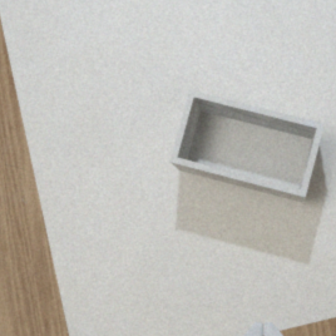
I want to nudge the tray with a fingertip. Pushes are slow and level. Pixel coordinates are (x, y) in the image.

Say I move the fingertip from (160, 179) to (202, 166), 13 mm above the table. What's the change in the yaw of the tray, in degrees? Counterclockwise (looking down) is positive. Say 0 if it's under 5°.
-9
